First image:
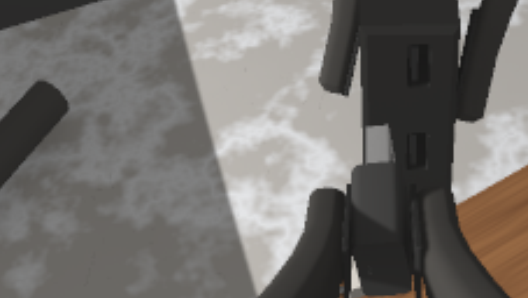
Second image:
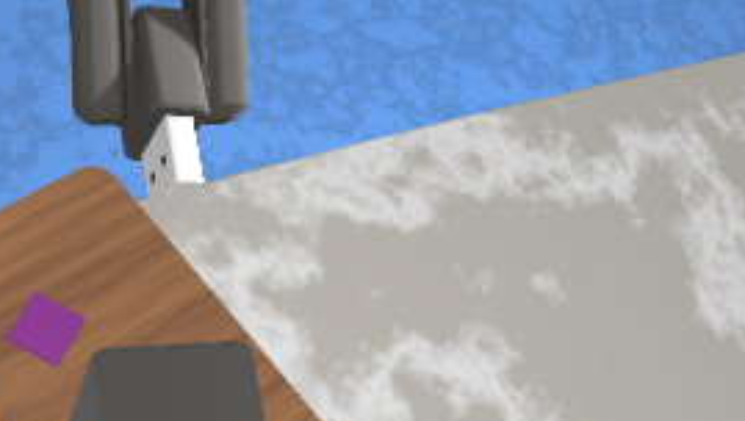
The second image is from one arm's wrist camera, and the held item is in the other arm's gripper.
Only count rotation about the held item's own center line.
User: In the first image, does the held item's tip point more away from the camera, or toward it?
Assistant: away

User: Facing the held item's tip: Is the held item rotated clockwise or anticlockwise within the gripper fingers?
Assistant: clockwise

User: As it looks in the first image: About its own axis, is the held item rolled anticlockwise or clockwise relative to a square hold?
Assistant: anticlockwise

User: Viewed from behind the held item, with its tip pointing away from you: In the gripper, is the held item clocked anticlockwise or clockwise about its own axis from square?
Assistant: anticlockwise
